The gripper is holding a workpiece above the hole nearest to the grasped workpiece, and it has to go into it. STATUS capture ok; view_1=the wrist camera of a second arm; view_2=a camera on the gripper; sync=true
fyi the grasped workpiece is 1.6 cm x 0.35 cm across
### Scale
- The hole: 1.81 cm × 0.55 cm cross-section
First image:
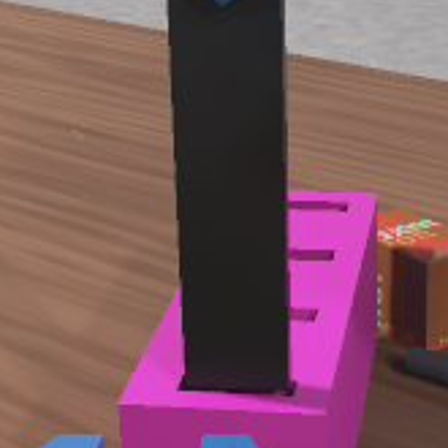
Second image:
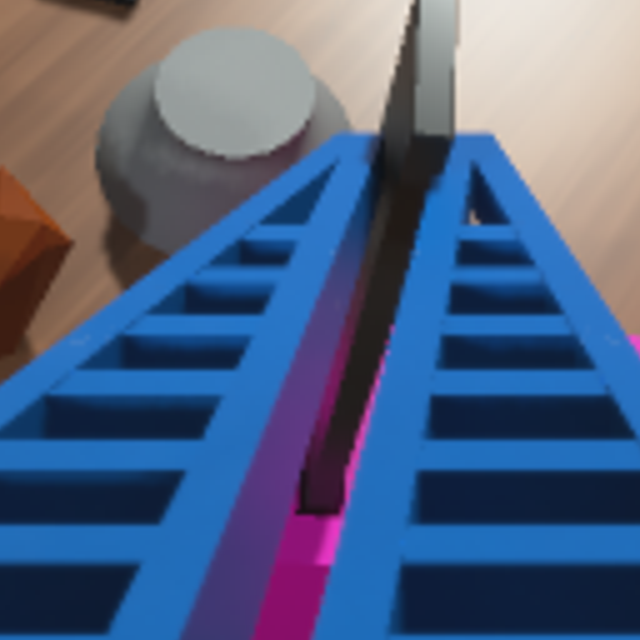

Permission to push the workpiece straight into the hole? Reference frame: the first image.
Yes. It's lined up and straight, so push it straight in.
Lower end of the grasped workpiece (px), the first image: (238,384)
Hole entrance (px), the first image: (237,385)
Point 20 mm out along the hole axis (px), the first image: (233,264)
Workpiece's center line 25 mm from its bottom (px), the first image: (233,232)
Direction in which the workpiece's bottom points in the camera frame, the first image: [0.02, 0.94, 0.35]
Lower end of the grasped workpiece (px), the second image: (324,441)
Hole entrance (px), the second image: (325,440)
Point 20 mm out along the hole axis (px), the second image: (345,368)
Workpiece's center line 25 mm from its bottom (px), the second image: (351,348)
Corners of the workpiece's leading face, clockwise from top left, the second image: (315,376), (343,379), (334,509), (304,507)
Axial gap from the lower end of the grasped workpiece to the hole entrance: 0.2 mm
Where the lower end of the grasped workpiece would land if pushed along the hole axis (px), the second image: (324,441)
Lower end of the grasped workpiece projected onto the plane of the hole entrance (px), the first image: (238,385)
